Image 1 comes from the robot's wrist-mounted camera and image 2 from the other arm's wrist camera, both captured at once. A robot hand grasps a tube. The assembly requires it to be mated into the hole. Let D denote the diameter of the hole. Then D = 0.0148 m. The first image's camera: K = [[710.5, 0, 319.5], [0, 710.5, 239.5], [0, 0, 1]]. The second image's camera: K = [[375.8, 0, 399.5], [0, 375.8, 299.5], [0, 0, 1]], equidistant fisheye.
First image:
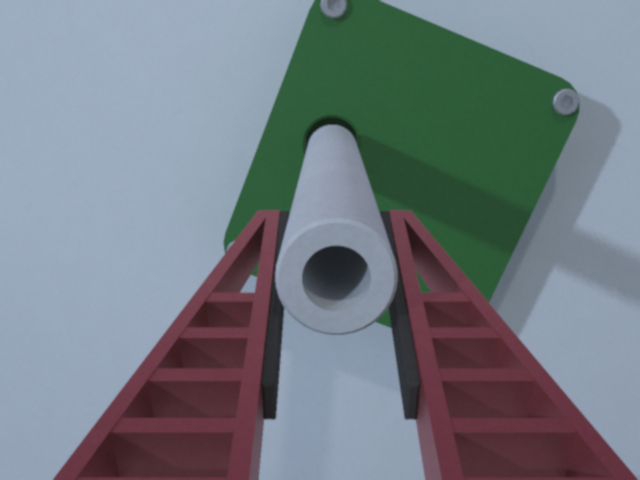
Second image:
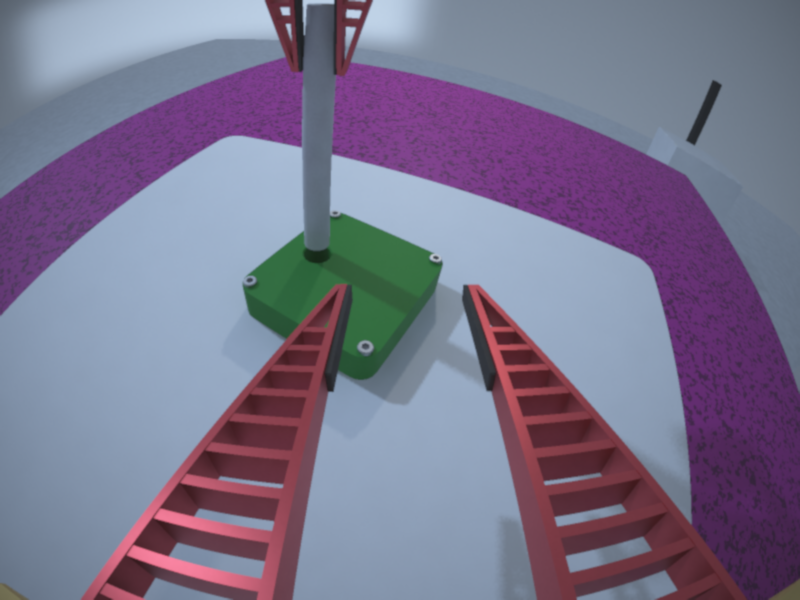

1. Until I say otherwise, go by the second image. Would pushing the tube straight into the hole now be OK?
Yes. It's lined up and straight, so slide it straight in.
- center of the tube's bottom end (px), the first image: [332, 149]
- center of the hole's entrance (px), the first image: [331, 144]
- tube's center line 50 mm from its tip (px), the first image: [333, 180]
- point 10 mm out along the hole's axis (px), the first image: [332, 149]
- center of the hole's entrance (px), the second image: [317, 253]
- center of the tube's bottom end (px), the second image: [317, 242]
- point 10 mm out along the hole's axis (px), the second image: [317, 238]
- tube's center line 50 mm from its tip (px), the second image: [317, 154]
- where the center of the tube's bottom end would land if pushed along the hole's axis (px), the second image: [317, 253]
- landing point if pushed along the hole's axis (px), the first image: [331, 146]

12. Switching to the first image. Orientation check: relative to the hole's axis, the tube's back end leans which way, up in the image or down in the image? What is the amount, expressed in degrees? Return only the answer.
0.0 degrees

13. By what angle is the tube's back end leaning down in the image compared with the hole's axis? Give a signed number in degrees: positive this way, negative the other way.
0.0

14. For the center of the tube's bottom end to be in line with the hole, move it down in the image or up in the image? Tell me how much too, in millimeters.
up, 0.5 mm
